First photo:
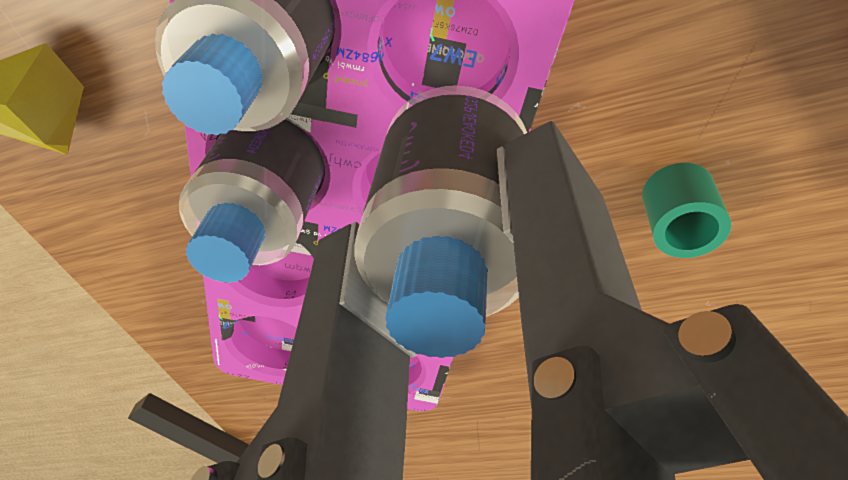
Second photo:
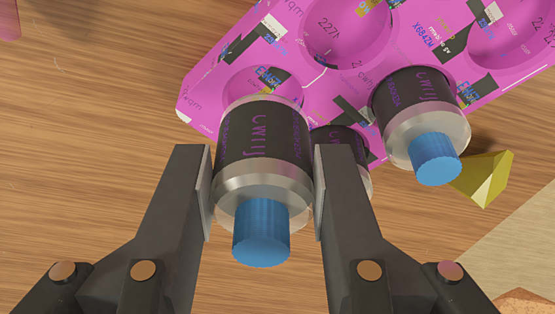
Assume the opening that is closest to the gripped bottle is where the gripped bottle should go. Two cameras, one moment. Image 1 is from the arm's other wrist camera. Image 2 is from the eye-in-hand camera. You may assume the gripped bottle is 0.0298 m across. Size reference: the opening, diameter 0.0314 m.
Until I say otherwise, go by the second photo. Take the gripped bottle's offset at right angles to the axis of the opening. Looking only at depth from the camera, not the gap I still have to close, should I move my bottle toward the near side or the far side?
Toward the far side.
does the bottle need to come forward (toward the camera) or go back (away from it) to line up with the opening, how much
back, 9.7 mm
